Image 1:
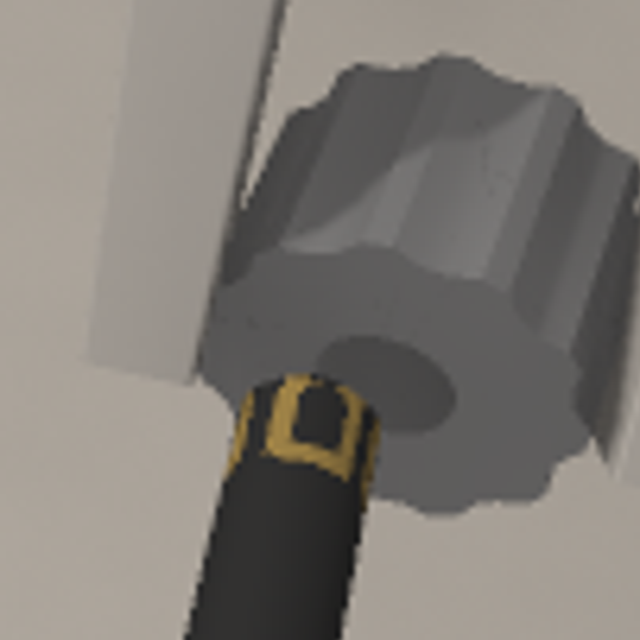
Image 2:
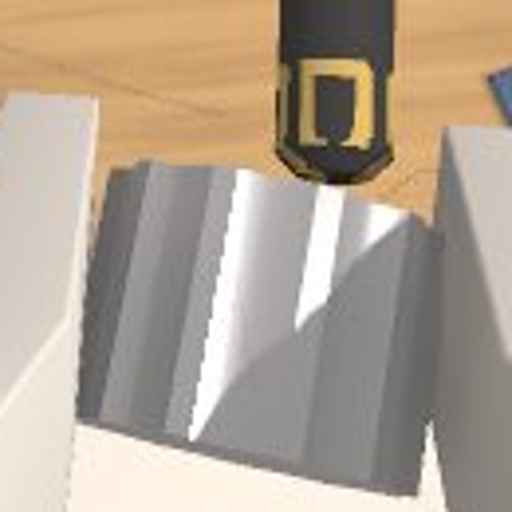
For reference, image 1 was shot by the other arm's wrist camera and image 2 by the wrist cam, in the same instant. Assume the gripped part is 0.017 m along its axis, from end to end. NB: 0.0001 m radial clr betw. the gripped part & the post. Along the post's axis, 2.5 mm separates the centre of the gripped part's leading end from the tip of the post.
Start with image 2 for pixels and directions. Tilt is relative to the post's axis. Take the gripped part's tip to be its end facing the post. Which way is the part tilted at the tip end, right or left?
Right
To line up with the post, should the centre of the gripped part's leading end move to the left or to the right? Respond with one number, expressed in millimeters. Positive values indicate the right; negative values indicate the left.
+3.7
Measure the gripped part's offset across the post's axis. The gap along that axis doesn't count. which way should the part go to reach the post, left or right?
right
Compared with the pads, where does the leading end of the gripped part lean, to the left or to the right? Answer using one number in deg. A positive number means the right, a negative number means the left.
+8
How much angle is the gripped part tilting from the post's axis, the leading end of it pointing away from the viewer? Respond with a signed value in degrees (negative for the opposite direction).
0
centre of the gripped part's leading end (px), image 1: [383, 386]
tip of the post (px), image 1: [314, 403]
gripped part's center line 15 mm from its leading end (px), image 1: [449, 218]
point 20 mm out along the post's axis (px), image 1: [365, 168]
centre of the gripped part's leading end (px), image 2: [278, 208]
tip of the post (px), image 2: [332, 177]
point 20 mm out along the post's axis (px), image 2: [325, 479]
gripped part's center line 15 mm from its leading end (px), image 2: [239, 429]
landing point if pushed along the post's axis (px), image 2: [279, 173]
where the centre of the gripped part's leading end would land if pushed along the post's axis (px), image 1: [377, 417]
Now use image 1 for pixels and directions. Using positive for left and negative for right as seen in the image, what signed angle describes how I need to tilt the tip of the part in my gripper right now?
-8°
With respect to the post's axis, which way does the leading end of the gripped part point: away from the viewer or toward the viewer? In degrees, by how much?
toward, 1 deg
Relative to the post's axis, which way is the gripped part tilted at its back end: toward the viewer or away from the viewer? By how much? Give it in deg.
away, 1 deg
